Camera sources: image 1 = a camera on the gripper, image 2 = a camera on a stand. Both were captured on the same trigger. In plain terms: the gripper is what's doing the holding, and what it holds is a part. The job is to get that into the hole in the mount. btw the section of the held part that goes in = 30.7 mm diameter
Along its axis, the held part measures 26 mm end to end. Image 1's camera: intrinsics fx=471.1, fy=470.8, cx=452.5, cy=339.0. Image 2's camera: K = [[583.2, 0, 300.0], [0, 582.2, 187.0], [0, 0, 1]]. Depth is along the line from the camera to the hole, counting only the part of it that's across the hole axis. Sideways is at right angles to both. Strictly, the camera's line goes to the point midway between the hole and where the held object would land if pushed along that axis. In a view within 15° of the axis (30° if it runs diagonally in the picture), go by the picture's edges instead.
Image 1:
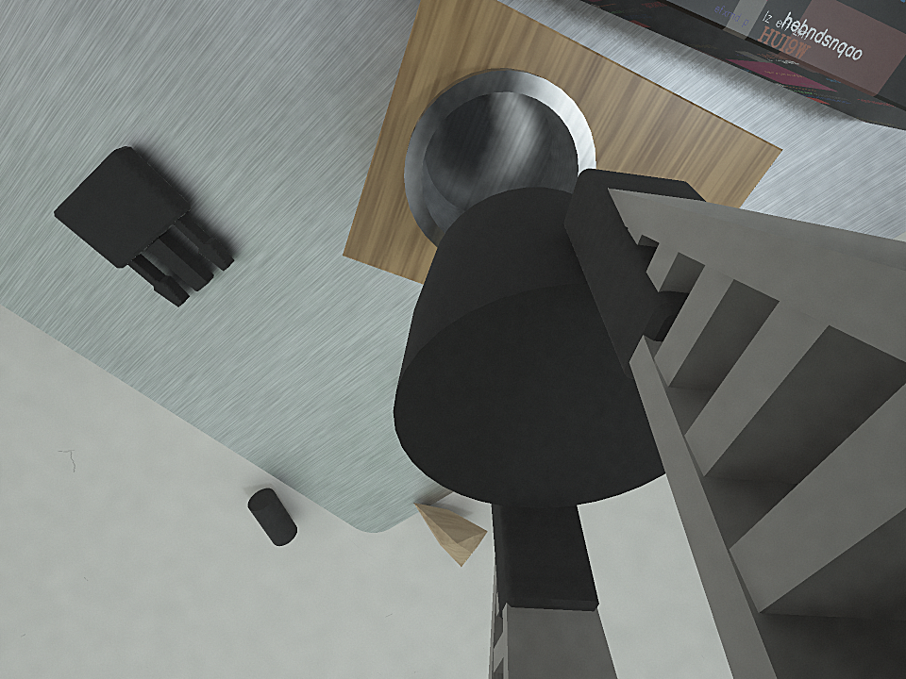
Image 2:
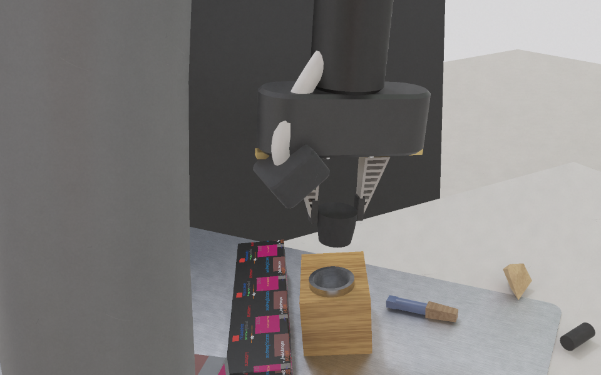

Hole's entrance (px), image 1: (499, 179)
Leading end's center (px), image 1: (524, 277)
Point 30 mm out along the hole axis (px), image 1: (522, 233)
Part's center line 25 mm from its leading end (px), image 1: (554, 410)
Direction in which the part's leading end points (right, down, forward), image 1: [-0.01, -0.64, 0.77]
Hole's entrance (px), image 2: (331, 278)
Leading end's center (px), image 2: (334, 240)
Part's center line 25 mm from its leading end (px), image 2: (337, 211)
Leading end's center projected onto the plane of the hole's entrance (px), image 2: (336, 276)
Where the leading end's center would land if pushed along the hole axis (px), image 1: (498, 203)
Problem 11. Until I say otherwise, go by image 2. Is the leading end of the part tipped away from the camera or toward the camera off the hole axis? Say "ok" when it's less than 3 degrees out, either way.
ok
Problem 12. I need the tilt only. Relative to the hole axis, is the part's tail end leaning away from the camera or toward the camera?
Away
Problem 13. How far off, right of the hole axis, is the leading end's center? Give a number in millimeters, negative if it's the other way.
4.4
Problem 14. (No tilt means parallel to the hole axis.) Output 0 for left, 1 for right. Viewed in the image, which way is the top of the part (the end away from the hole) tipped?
1
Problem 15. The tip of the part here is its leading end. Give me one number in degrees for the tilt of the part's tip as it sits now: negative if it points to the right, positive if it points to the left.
+6.9°
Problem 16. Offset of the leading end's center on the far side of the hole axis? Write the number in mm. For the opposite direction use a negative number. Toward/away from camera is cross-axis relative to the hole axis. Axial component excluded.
1.9
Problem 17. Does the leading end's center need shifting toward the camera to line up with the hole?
Yes
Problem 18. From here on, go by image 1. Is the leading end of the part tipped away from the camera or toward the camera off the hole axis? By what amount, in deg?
Toward, 6.0 degrees
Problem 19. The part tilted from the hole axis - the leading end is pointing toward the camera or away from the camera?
Toward
